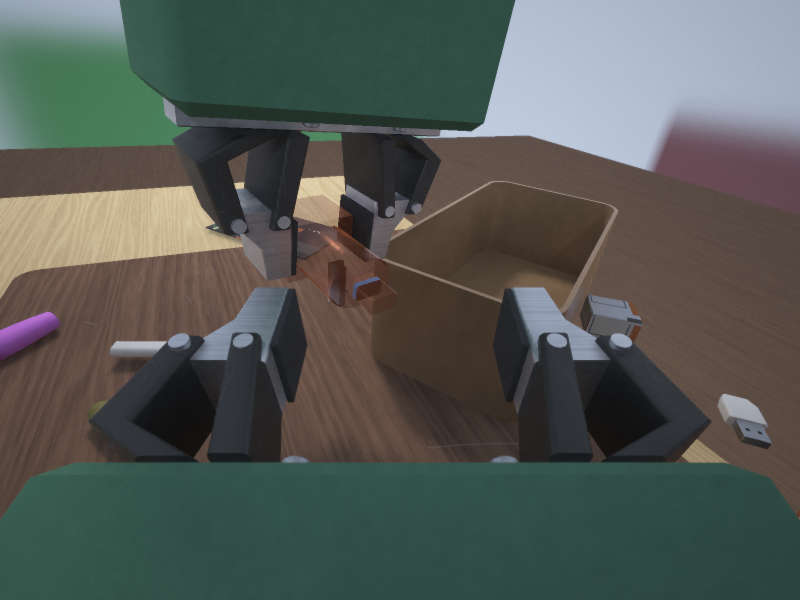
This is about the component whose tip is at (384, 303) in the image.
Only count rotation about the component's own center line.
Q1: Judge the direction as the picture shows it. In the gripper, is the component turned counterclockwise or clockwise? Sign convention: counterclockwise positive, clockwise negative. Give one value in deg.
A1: 5

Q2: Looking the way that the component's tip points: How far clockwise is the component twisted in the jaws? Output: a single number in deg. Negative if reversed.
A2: 5
